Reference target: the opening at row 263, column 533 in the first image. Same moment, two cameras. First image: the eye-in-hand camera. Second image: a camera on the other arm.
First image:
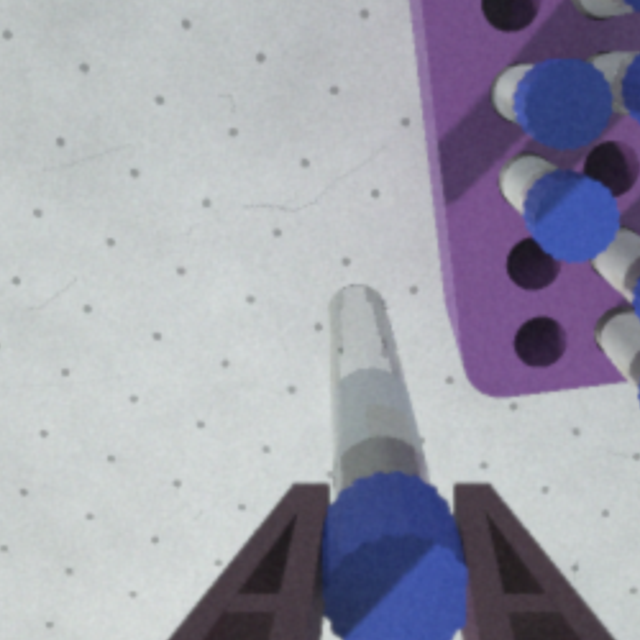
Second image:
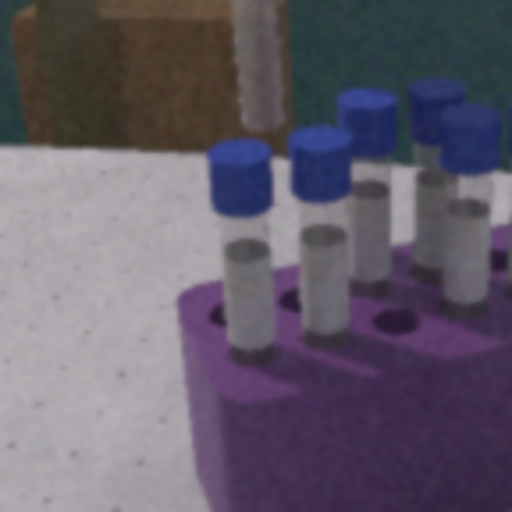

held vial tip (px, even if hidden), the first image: [357, 311]
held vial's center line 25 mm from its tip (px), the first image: [363, 358]
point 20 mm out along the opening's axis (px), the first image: [551, 285]
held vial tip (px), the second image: [263, 124]
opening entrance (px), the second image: [302, 300]
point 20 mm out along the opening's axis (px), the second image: [299, 227]
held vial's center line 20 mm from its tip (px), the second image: [257, 52]
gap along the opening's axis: 31.5 mm
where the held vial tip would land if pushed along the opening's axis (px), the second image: [269, 231]
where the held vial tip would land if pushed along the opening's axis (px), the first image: [359, 272]
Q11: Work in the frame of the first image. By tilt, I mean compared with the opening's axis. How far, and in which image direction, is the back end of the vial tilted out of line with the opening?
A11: 3° to the right
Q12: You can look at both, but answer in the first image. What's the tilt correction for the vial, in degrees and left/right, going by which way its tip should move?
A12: 3° right
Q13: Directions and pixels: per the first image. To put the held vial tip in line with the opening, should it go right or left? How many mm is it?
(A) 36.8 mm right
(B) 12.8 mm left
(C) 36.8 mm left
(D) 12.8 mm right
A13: A
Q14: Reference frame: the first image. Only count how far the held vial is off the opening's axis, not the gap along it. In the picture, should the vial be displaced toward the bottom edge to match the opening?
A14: No
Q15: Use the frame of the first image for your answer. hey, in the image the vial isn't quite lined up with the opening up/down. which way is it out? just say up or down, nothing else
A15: down
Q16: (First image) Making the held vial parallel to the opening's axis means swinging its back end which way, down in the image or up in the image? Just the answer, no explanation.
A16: up
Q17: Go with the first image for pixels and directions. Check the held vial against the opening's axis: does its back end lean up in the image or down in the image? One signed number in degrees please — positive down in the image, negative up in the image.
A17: 2
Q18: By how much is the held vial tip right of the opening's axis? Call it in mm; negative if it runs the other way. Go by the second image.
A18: -7.3
